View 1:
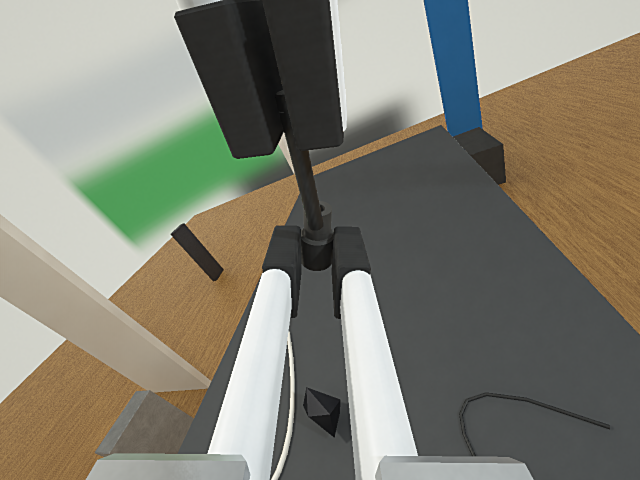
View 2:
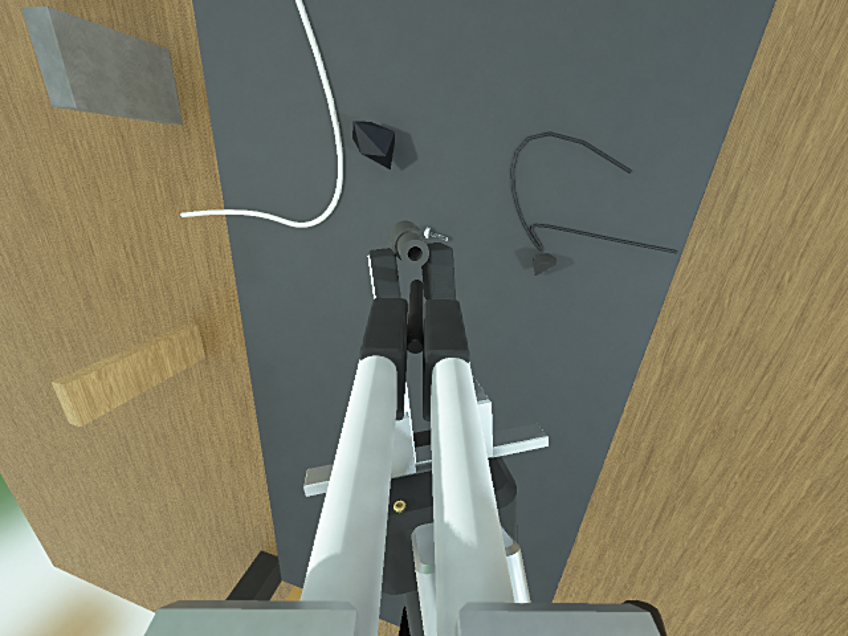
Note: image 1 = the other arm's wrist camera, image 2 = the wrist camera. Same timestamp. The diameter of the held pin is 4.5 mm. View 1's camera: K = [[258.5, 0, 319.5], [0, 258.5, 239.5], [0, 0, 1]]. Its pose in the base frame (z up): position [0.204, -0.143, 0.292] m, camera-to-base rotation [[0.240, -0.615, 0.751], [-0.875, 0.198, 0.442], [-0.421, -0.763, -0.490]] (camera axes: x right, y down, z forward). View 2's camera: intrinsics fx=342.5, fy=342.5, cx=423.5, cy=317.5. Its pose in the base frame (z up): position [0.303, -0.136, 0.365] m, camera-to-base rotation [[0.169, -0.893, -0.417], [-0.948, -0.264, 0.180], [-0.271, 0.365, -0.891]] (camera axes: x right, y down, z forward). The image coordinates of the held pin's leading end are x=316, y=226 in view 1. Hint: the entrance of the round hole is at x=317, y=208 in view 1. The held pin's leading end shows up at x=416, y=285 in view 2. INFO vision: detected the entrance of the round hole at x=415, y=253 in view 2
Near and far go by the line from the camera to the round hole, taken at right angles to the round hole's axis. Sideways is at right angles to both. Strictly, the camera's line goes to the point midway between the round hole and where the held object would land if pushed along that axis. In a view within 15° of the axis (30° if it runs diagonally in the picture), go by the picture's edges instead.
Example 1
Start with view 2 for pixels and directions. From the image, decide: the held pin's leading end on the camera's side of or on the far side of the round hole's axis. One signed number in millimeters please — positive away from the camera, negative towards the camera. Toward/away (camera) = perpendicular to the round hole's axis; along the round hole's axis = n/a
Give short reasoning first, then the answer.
View 2: tip at x=416, y=285, round hole at x=415, y=253
View 1: tip at x=316, y=226, round hole at x=317, y=208
Let g be the gap along the axis, d the offset away from view 2's camera, and s the offset to the right in view 2
s ≈ -4.3 mm
In view 2 it looks 9.3 mm out along the axis: 0.32 g + 0.95 d + 0.06 s = 9.3
In view 1 it looks -5.3 mm out along the axis: 0.84 g - 0.5 d + 0.2 s = -5.3
Solving: g = 0.6 mm, d = 9.9 mm
Answer: 9.9
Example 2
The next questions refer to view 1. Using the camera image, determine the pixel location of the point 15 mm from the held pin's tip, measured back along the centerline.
x=306, y=182
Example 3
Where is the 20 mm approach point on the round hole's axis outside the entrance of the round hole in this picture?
x=318, y=147
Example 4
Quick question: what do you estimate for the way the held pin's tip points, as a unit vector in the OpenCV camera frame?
[0.17, 0.72, 0.68]
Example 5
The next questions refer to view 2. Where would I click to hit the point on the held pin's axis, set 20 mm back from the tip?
x=416, y=315
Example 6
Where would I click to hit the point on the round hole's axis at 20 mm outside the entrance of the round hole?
x=427, y=274
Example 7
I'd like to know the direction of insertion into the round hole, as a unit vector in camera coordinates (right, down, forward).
[-0.19, -0.44, 0.88]
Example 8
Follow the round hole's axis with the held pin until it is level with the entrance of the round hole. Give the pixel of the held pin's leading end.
x=416, y=284
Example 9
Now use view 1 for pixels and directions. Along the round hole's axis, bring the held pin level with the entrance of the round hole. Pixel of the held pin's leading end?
x=316, y=227
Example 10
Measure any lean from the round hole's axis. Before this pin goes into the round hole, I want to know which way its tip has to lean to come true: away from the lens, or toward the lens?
Toward the lens
